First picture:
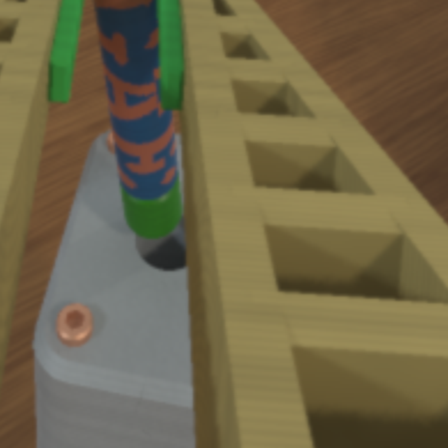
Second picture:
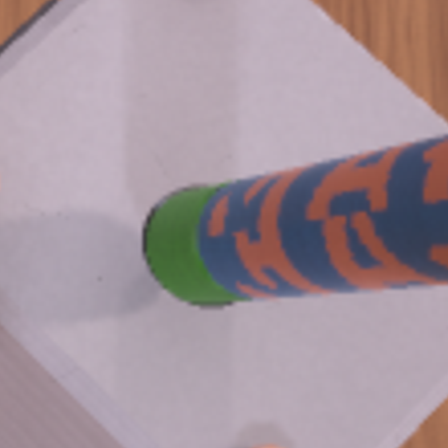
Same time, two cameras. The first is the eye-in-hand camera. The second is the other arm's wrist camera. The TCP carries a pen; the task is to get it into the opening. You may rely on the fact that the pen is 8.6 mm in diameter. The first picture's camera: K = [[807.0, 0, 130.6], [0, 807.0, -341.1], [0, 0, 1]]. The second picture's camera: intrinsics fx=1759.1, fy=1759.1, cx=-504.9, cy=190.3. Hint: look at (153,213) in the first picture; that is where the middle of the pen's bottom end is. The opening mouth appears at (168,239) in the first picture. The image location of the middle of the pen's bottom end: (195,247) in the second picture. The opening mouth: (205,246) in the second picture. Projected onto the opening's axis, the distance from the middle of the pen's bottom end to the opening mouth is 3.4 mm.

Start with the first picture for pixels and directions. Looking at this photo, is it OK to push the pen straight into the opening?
No. Tilt the pen's tail end 5° right and 10° away from the camera, pivoting on its leading end. Move the pen 2.1 mm right and 1.0 mm toward the camera. Then guide it straight in.
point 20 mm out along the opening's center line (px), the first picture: (168,121)
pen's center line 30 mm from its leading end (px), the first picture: (134,60)
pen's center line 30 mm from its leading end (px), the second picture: (437,212)
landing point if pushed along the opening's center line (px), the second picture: (178,258)
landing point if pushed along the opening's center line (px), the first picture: (153,232)

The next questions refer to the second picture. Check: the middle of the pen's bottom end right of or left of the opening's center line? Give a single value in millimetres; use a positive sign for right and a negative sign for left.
-2.2

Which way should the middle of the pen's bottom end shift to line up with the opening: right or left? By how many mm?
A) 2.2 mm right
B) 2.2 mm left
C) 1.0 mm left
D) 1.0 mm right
A

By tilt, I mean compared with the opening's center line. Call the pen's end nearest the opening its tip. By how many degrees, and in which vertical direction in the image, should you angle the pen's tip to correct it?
10° down
